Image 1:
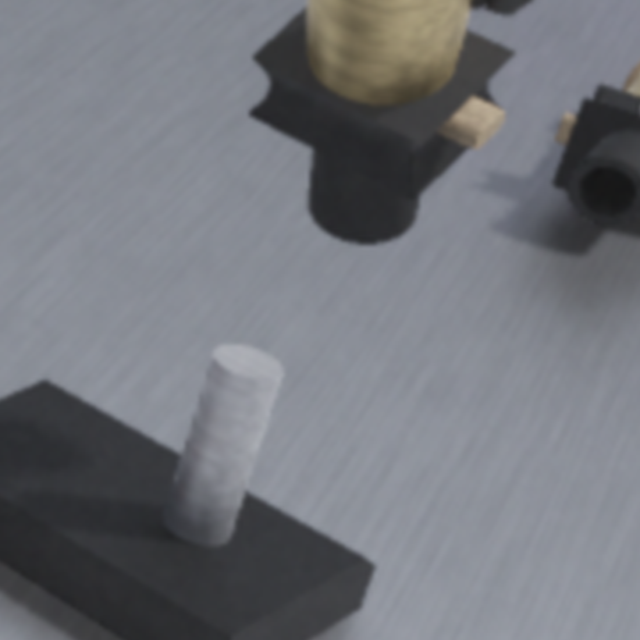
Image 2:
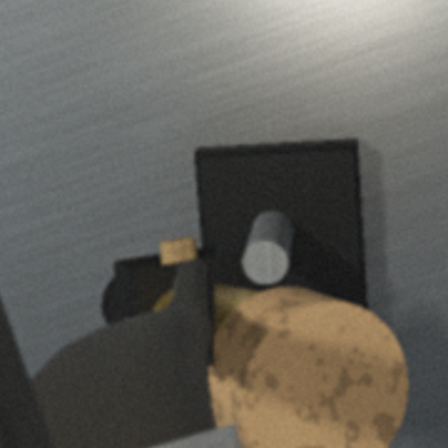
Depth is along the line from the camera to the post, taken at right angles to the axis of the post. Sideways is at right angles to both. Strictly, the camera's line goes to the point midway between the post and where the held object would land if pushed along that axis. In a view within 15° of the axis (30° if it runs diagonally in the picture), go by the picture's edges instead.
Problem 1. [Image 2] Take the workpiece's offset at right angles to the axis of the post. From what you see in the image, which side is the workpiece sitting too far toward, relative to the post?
The left

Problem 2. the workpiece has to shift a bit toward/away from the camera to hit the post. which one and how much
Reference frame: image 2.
toward, 11 mm

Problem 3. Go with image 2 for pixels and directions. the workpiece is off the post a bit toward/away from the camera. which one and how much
away, 11 mm

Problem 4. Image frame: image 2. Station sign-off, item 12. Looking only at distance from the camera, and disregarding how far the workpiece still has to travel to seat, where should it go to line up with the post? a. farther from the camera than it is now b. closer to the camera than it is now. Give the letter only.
b

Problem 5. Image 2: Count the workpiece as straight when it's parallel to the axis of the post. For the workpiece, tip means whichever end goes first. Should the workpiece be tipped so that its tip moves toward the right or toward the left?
Its tip should move toward the right.

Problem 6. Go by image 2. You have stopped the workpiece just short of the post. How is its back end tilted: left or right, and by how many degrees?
Right, 24°

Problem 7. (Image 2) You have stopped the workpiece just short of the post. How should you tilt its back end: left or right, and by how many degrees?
Left, 24°

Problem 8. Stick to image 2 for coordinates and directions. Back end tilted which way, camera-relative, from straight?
Toward the camera.

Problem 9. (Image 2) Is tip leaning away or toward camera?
away
